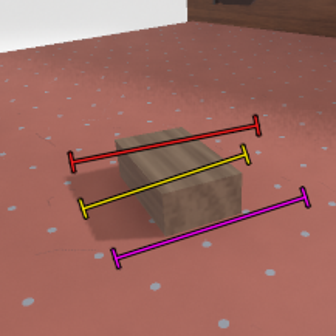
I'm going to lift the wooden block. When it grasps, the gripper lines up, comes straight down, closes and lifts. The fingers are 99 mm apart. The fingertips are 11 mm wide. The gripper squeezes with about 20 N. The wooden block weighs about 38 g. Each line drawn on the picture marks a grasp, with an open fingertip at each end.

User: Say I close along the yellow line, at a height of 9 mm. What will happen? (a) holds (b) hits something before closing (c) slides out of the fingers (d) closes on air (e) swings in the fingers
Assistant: a
